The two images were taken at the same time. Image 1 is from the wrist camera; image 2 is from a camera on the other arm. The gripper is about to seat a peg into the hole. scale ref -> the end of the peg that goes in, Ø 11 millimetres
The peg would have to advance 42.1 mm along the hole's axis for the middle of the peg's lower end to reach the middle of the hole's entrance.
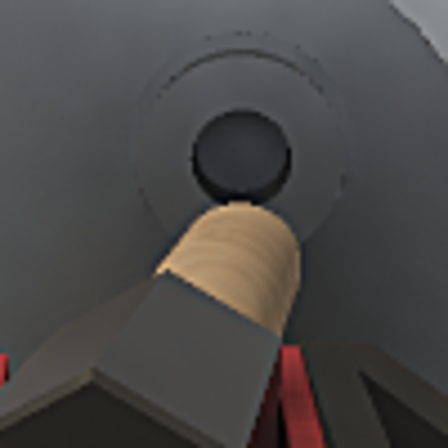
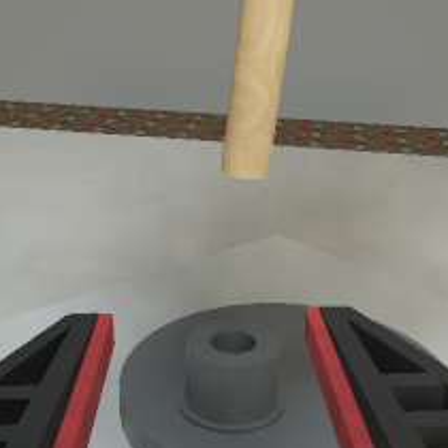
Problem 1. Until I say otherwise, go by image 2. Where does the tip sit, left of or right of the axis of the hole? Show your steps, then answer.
Tip at (244,171), hole at (233,342)
Gap along the axis ≈ 42.1 mm
Pushed straight in, it lands at (238,333)
Its miss has a component of 4.7 px right
Scale that way ≈ 4.02 px/mm
Offset = 4.7 / 4.02 = 1.2 mm
Answer: Right
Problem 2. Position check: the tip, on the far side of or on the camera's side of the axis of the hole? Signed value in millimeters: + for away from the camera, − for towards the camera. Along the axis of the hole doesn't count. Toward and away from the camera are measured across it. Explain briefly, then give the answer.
Tip at (244,171), hole at (233,342)
Gap along the axis ≈ 42.1 mm
Pushed straight in, it lands at (238,333)
Its miss has a component of 8.6 px away from the camera
Scale that way ≈ 1.92 px/mm
Offset = 8.6 / 1.92 = 4.5 mm
Answer: 4.5
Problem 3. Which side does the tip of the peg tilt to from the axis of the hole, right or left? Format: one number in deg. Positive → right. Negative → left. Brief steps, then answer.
Tip at (244,171)
30 mm back along its center line: (262,38)
If it were straight, that would be at (249,36)
The difference has a component of 12.8 px right
At about 4.65 px/mm, that's 12.8 / 4.65 = 2.8 mm
Its rear end leans asin(2.8 / 30) = 5° that way, so its tip points left
Answer: -5
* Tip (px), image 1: (239,264)
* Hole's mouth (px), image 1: (241,159)
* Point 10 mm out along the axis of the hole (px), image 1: (241,170)
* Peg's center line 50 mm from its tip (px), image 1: (162,408)
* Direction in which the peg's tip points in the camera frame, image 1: [0.12, -0.15, 0.98]
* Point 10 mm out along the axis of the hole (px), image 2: (234,305)
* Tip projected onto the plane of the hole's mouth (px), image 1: (240,200)
